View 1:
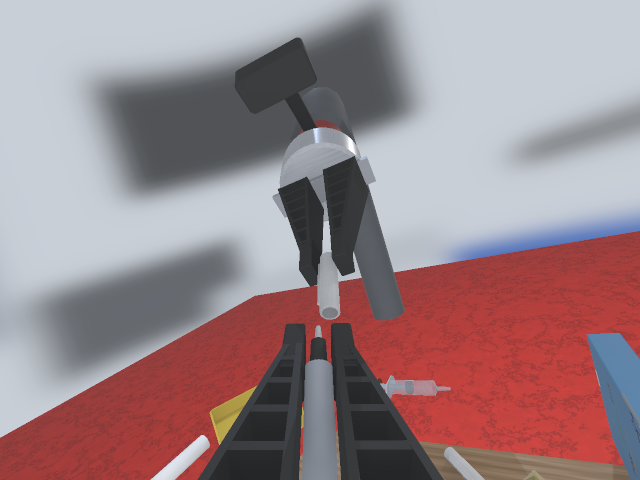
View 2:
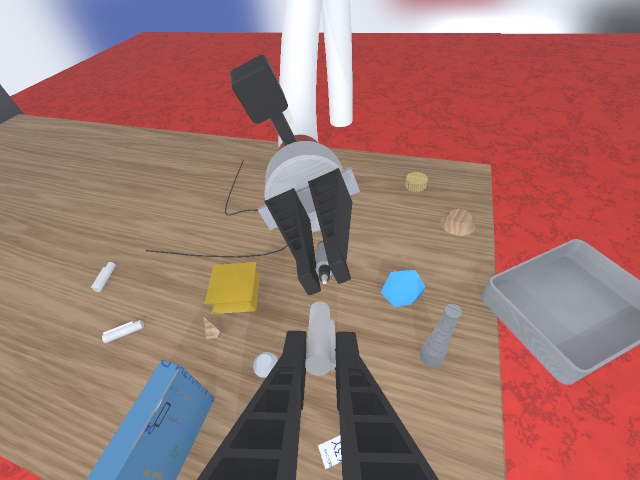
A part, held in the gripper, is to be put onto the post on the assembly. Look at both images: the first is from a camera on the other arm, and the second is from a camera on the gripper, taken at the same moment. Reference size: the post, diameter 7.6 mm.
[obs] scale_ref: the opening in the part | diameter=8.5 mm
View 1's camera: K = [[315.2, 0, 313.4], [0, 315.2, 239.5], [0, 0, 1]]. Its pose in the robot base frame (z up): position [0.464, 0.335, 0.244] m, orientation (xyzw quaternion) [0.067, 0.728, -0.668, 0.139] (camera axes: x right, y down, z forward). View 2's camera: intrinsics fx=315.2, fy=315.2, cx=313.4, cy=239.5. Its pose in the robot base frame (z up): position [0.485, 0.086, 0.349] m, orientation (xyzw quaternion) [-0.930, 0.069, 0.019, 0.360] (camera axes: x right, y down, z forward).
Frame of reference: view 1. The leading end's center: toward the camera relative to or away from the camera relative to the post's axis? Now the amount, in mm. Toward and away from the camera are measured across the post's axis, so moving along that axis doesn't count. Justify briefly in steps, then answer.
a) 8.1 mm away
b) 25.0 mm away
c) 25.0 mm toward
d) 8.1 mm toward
View 1: leading end at [330, 313], post at [318, 327]
View 2: leading end at [320, 309], post at [324, 282]
Let g be the gap along the axis, d the offset away from view 1's camera, and s the offset to the right in view 1
s ≈ 6.0 mm
In view 1 it looks 7.0 mm out along the axis: 0.8 g - 0.61 d + 0.01 s = 7.0
In view 2 it looks 15.0 mm out along the axis: 0.41 g + 0.85 d + 0.34 s = 15.0
Solving: g = 14.8 mm, d = 8.1 mm
Final answer: a
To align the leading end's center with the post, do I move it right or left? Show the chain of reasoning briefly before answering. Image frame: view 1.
Leading end at [330, 313], post at [318, 327]
Gap along the axis ≈ 14.9 mm
Pushed straight on, it lands at [331, 337]
Its miss has a component of 12.6 px right
Scale that way ≈ 2.09 px/mm
Offset = 12.6 / 2.09 = 6.0 mm
Final answer: left
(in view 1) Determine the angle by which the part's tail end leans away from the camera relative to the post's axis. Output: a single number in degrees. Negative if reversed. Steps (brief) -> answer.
Leading end at [330, 313]
30 mm back along its center line: [328, 274]
If it were straight, that would be at [328, 273]
The difference has a component of 0.7 px away from the camera
At about 1.22 px/mm, that's 0.7 / 1.22 = 0.6 mm
Its tail end leans asin(0.6 / 30) = 1° that way, so its leading end points toward the camera
Final answer: +1
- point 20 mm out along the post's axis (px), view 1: [317, 295]
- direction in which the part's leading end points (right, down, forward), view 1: [-0.02, 0.59, -0.81]
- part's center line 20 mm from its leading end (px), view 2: [319, 330]
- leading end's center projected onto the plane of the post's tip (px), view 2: [320, 297]
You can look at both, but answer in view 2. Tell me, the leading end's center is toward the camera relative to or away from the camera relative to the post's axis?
away
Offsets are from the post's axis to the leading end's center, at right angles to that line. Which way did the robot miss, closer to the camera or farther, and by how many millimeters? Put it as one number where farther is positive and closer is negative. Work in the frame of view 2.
+9.8 mm
